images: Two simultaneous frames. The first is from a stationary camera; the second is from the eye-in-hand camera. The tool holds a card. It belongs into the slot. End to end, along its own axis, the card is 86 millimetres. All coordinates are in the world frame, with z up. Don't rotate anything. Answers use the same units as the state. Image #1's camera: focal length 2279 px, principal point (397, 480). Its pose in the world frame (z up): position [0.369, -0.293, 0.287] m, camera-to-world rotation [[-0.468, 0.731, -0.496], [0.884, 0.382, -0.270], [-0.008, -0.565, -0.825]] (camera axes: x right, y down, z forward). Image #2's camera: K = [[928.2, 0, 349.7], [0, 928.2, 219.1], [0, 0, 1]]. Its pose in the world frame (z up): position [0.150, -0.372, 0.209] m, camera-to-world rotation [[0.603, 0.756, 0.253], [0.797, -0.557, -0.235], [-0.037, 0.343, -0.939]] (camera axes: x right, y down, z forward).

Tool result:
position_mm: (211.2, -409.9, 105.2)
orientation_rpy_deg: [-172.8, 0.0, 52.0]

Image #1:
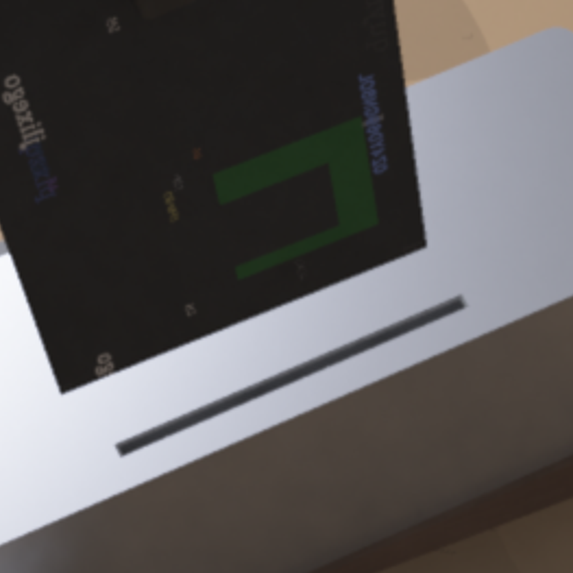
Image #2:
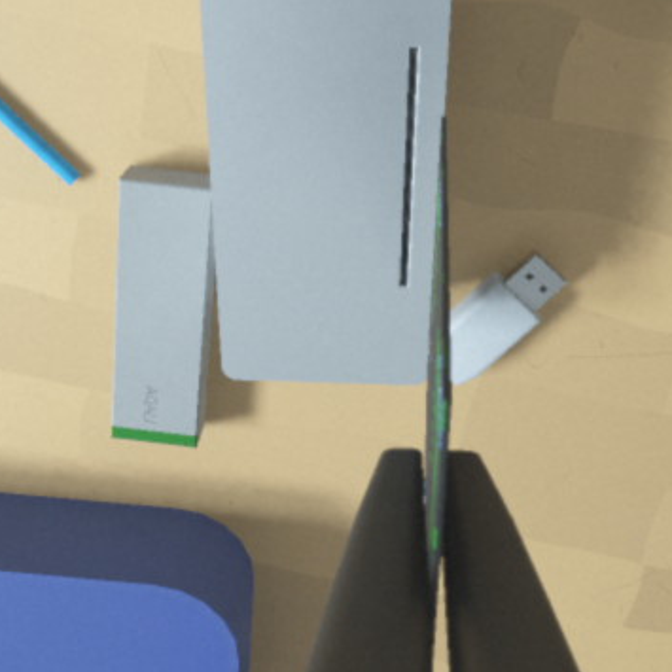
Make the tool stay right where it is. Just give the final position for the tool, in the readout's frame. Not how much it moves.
(211.2, -409.9, 105.2)
